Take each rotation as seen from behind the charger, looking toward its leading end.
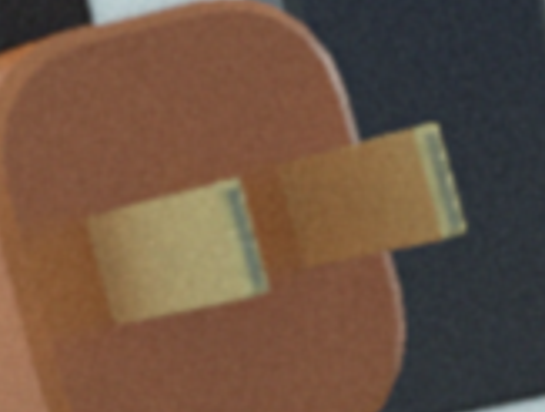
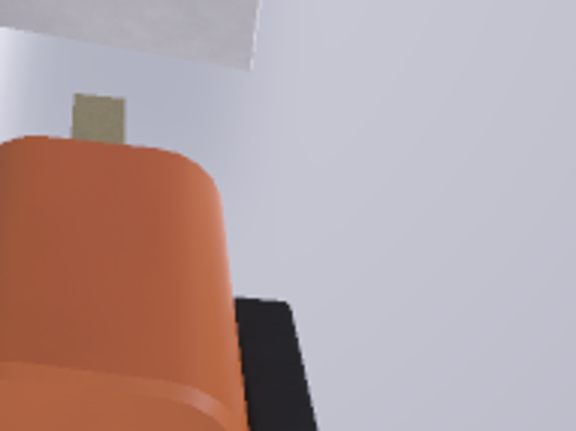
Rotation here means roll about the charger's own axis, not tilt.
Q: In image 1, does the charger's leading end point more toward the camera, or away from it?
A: toward
